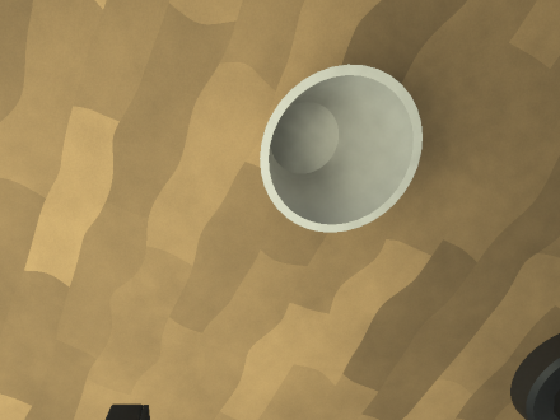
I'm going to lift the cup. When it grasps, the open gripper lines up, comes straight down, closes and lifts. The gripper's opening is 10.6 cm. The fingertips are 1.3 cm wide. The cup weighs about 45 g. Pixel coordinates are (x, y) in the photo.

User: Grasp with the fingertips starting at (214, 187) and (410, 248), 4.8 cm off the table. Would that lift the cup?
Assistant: No.
